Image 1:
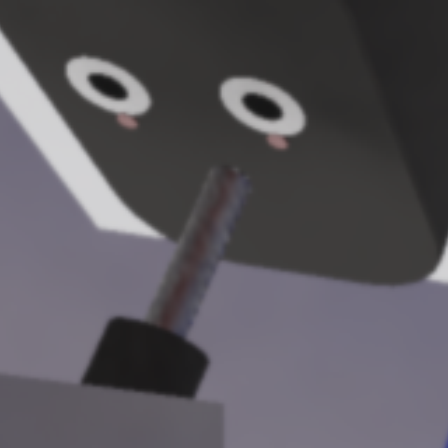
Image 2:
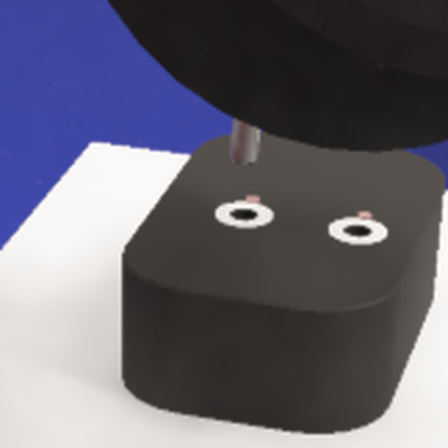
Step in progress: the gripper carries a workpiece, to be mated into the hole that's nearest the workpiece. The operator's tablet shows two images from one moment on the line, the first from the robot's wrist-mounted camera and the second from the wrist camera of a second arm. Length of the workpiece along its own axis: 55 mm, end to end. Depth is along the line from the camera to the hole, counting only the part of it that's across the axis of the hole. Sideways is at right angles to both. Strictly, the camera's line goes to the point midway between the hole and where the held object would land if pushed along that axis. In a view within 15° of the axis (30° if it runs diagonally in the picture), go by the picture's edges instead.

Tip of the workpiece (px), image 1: [234, 173]
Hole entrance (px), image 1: [262, 106]
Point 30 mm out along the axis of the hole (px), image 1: [147, 374]
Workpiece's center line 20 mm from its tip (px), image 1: [150, 362]
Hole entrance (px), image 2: [244, 214]
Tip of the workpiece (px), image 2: [242, 161]
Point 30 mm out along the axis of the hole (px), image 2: [252, 11]
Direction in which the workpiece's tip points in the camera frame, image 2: [-0.12, 0.85, 0.52]
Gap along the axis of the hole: 8 mm
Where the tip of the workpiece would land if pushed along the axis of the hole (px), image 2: [240, 216]
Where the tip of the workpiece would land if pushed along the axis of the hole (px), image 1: [264, 102]

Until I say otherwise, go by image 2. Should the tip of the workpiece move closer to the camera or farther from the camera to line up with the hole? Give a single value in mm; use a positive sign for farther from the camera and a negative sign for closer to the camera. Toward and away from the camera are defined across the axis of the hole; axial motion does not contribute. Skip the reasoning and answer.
1

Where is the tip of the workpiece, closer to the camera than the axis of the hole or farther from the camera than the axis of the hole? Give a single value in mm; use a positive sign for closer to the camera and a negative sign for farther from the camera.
1

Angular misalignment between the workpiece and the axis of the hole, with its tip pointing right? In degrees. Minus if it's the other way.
-4.6

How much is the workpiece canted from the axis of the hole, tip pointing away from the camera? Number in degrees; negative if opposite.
-3.6
